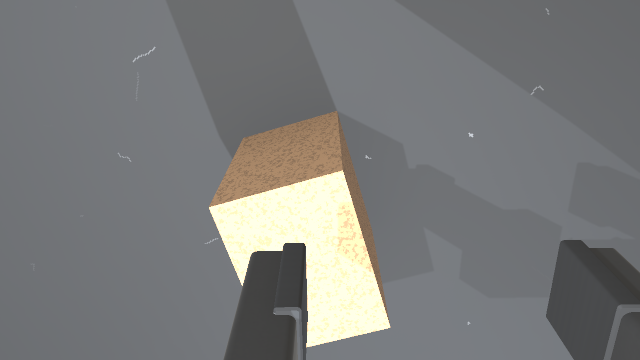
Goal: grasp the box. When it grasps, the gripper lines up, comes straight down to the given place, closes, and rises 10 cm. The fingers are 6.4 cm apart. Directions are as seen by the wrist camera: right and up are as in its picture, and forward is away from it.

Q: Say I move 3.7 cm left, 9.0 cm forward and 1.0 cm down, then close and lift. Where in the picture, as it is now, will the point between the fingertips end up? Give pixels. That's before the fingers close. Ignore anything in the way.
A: (301, 262)

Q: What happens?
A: A finger hits the box on the way in.
